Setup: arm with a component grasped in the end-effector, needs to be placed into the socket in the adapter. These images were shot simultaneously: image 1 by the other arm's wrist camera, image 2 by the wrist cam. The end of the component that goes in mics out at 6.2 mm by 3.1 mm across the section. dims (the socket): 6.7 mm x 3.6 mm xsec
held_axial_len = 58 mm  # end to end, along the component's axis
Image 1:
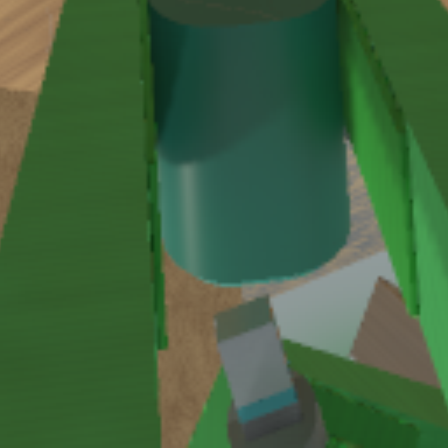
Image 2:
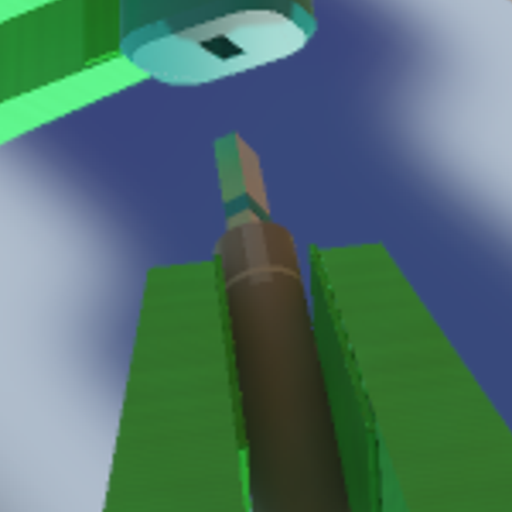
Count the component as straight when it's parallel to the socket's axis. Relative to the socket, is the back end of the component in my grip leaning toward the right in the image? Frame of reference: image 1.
Yes
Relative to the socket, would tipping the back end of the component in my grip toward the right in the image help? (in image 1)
No
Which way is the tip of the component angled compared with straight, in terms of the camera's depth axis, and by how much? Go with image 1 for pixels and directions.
Toward the camera, 12°
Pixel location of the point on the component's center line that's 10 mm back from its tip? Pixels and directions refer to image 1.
(265, 394)
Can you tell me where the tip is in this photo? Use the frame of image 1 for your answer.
(242, 318)
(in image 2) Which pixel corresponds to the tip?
(235, 148)
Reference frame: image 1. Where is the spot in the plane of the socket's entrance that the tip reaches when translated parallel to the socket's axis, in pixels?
(235, 195)
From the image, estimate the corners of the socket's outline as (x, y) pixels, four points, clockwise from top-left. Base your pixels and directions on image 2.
(198, 43), (222, 35), (245, 52), (222, 60)
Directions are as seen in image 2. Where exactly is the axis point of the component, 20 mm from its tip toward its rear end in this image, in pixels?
(265, 312)
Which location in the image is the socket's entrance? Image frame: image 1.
(249, 192)
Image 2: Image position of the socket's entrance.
(222, 48)
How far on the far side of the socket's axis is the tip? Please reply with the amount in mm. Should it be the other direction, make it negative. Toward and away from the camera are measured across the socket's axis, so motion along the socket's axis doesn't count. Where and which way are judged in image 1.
-0.3
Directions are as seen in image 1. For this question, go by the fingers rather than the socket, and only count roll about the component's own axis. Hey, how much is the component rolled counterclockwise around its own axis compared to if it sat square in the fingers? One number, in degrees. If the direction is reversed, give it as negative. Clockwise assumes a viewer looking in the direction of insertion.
28
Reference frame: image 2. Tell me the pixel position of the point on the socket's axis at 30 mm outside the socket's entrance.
(245, 307)
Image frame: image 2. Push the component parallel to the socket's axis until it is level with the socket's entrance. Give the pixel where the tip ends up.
(226, 52)
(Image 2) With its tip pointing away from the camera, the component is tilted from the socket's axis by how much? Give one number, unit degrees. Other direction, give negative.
16
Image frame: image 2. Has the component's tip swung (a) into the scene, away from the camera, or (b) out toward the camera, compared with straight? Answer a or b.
a
